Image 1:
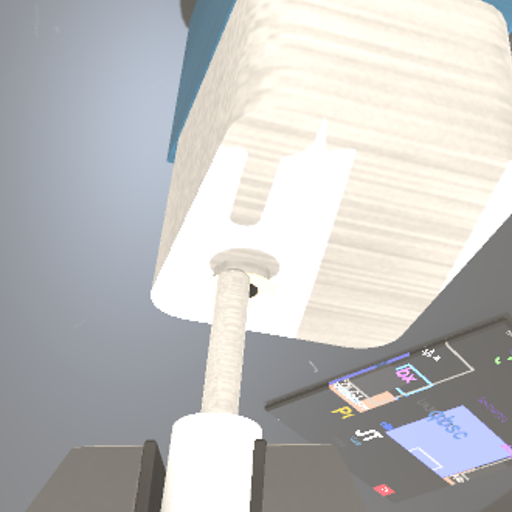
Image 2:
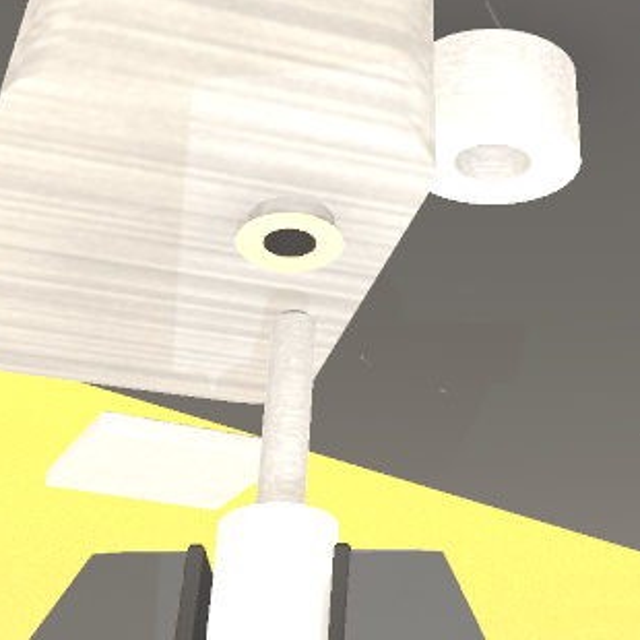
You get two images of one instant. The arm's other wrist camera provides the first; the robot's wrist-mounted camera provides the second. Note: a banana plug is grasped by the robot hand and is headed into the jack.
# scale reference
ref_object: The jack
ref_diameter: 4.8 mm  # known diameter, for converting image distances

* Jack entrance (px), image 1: [240, 289]
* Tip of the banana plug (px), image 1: [234, 273]
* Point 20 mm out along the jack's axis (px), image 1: [223, 456]
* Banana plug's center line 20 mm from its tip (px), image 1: [215, 450]
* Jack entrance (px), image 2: [289, 242]
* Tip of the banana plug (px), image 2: [294, 317]
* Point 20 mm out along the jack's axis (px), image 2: [270, 477]
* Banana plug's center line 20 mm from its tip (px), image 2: [276, 553]
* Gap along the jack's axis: 2.4 mm
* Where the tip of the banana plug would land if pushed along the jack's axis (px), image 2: [296, 293]
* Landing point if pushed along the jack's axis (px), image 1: [236, 255]
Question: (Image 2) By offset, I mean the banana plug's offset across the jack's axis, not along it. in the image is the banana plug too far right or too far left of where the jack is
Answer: too far right
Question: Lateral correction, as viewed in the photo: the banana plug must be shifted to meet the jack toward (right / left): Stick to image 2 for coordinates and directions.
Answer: Left
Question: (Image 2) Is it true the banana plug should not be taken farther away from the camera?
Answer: Yes
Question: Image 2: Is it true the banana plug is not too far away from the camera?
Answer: No
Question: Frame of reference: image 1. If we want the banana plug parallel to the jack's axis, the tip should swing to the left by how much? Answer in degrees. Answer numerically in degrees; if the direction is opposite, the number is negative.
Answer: 0
